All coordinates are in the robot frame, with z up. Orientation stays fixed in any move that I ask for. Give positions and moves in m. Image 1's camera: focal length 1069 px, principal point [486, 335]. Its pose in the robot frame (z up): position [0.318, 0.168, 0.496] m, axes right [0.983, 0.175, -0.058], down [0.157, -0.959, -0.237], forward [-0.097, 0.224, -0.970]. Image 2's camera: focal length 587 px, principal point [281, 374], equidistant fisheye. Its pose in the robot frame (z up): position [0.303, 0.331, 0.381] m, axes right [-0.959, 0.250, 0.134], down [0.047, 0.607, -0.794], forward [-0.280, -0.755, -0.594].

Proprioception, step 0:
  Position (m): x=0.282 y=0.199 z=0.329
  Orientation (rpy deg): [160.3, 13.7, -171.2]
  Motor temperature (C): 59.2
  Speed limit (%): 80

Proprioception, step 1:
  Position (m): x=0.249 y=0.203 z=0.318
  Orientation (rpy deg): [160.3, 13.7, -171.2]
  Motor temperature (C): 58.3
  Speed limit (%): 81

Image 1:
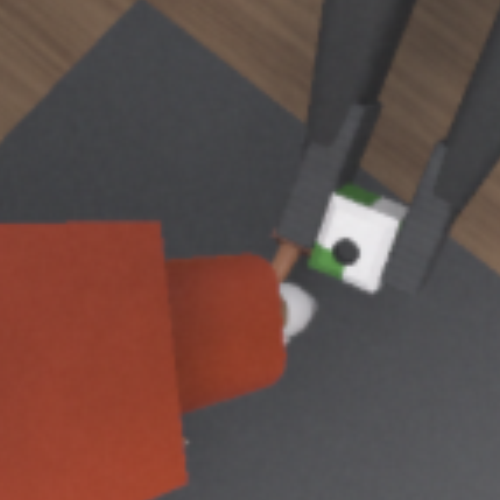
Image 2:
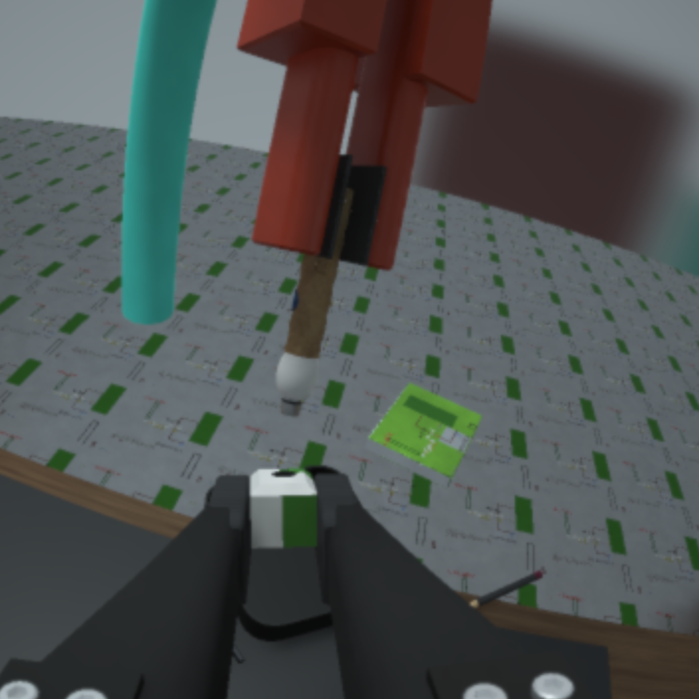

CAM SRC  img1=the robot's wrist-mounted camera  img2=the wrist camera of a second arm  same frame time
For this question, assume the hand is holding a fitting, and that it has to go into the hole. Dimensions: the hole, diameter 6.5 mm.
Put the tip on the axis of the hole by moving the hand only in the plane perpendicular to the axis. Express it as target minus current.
x=0.005 y=0.008 z=0.005

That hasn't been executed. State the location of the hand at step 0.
x=0.282 y=0.199 z=0.329

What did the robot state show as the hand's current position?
x=0.249 y=0.203 z=0.318
